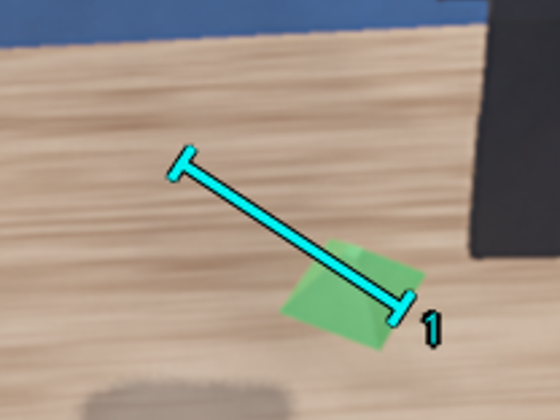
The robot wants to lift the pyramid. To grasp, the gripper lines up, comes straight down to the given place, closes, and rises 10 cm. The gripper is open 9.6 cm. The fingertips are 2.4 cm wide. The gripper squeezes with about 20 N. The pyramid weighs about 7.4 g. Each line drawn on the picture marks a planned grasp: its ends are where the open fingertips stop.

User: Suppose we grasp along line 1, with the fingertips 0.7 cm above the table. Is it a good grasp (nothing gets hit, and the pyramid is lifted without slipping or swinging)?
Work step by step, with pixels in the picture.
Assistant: Open fingertips: [181, 163] and [401, 308]
Way in: clear.
The fingers overlap it by 1.1 cm from their tips.
They meet a corner or a slope.
That's too steep for friction to hold.
Answer: No
